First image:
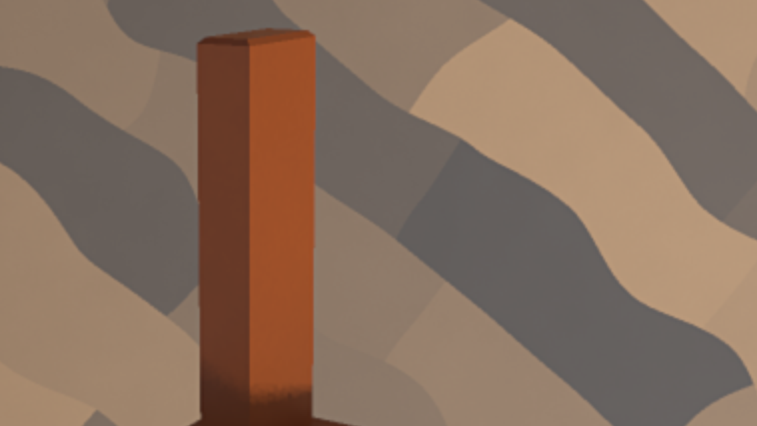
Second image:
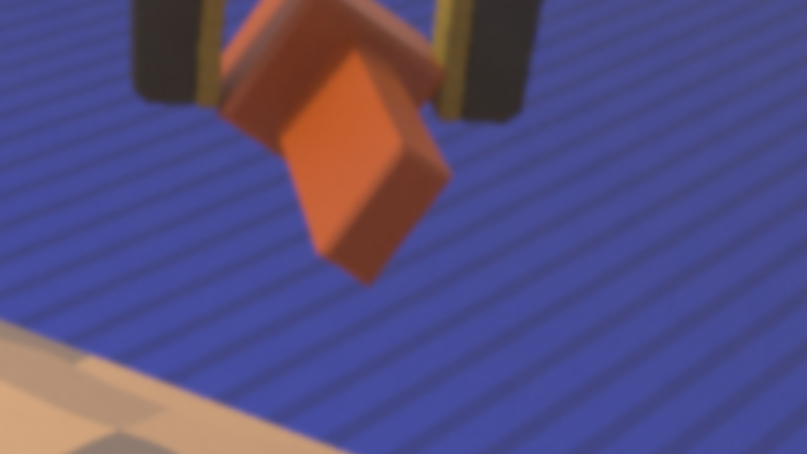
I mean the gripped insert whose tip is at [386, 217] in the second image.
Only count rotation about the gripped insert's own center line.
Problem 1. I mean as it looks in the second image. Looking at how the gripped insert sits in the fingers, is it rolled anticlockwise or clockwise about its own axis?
Clockwise
